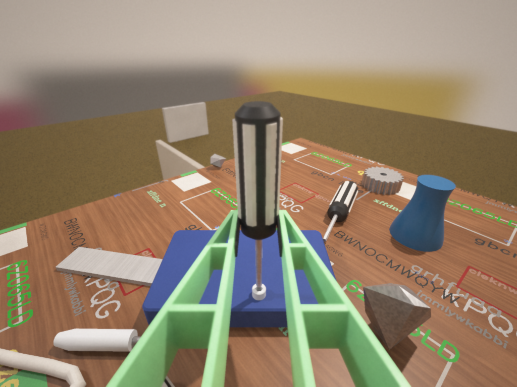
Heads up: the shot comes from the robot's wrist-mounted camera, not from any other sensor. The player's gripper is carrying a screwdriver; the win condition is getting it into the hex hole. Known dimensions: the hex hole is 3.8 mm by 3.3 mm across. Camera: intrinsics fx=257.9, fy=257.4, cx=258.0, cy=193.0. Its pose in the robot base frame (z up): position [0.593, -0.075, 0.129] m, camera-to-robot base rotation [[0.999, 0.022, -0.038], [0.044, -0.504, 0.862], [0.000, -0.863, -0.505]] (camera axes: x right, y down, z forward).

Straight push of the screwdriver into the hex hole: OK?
Yes. It's lined up and straight, so push it straight in.
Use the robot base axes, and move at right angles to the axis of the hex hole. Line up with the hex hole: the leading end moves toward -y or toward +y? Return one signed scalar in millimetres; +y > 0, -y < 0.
0
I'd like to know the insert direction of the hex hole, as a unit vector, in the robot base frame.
[0.00, 0.00, -1.00]
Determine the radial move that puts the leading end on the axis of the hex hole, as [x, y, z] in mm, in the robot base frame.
[0.0, 0.1, 0.0]
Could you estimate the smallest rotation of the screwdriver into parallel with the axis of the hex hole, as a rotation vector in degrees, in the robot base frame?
[0, 0, 0]
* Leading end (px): (259, 285)
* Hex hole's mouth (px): (259, 288)
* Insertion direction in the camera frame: [0.00, 0.86, 0.50]
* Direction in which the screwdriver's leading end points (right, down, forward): [0.01, 0.86, 0.50]
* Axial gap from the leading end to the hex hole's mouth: 2 mm
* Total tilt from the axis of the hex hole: 0°
